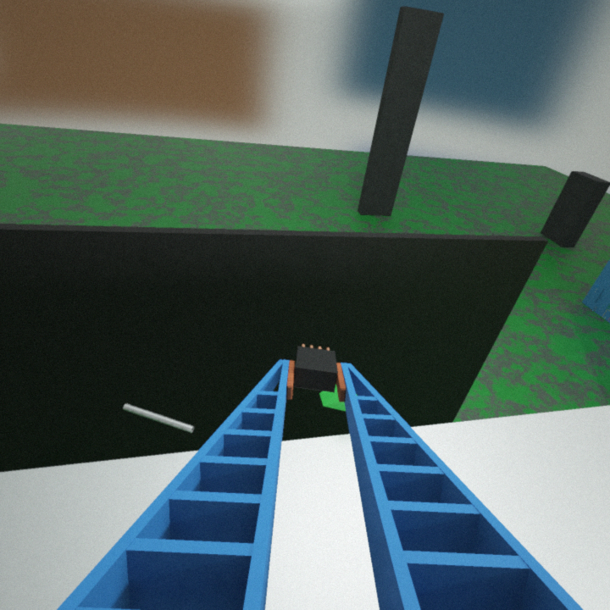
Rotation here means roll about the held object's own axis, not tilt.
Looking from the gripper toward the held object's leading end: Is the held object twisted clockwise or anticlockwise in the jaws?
Clockwise

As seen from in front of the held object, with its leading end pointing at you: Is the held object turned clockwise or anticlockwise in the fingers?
Anticlockwise

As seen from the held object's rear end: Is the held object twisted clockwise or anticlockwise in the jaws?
Clockwise
